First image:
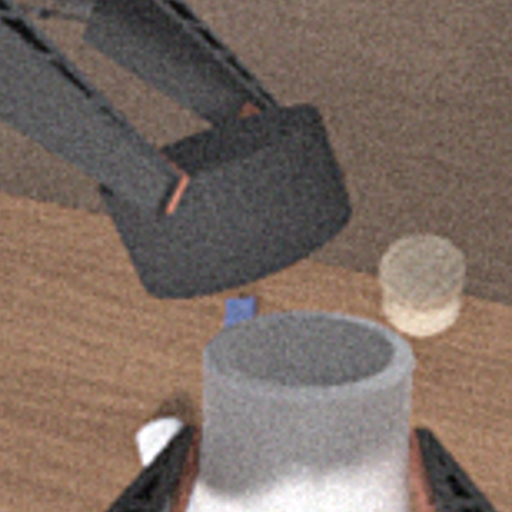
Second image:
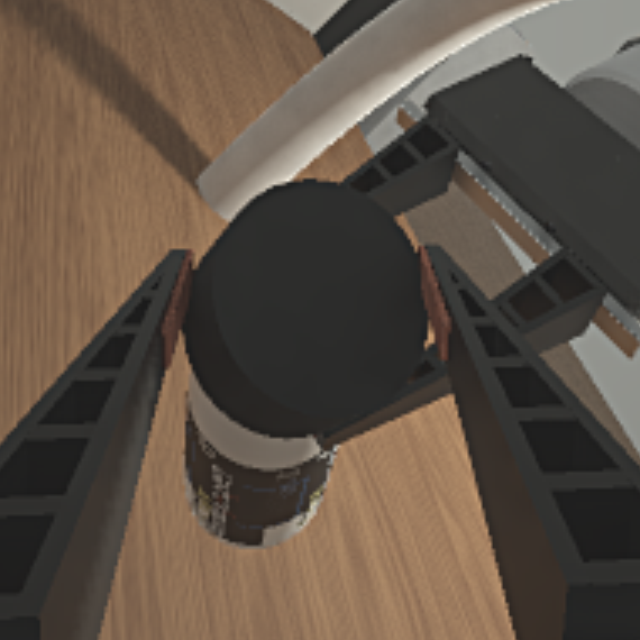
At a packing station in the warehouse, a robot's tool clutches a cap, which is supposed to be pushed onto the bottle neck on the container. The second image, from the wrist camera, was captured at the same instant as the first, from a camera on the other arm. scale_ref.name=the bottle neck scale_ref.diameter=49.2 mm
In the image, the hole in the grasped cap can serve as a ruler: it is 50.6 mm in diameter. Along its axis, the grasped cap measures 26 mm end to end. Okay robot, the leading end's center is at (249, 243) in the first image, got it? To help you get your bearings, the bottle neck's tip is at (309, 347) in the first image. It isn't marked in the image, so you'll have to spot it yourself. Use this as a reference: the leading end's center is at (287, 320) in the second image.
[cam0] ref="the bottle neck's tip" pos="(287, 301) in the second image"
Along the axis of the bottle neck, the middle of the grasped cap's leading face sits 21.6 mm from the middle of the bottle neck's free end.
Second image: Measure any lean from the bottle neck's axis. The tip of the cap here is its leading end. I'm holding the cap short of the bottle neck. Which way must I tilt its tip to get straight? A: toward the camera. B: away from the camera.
A
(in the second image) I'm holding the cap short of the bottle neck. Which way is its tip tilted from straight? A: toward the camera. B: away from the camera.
B
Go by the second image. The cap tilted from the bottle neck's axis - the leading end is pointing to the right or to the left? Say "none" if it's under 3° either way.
Left
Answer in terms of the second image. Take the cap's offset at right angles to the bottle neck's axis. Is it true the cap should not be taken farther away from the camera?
No
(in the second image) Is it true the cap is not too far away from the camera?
Yes
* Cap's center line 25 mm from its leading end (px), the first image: (211, 147)
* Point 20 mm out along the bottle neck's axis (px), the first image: (312, 266)
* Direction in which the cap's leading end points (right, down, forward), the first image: [0.30, 0.90, 0.33]
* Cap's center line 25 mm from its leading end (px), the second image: (326, 288)
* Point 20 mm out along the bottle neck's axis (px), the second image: (295, 258)
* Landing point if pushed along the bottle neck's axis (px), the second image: (279, 365)
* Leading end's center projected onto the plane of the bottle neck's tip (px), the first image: (248, 326)
